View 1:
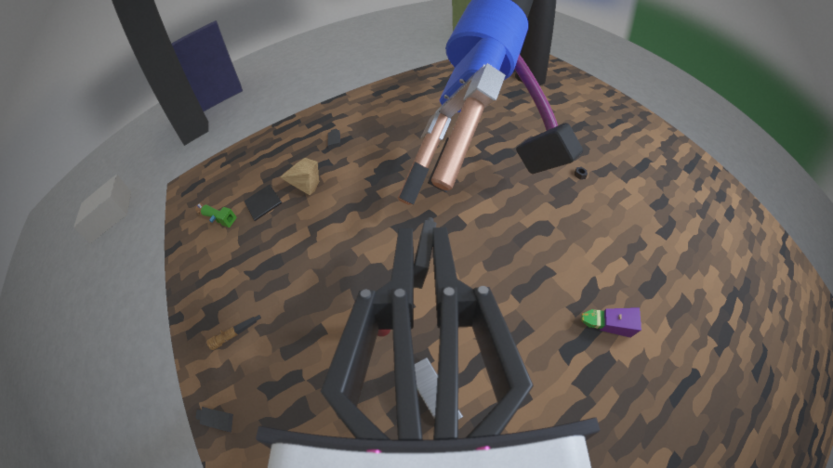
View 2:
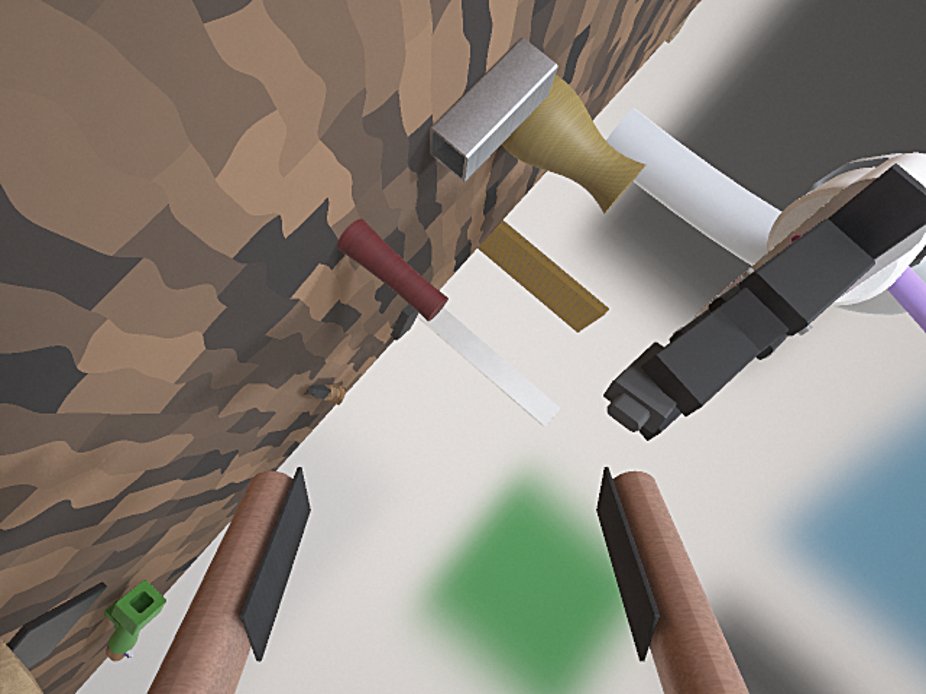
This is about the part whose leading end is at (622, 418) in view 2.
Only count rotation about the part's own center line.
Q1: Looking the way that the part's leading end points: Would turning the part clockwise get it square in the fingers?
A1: No
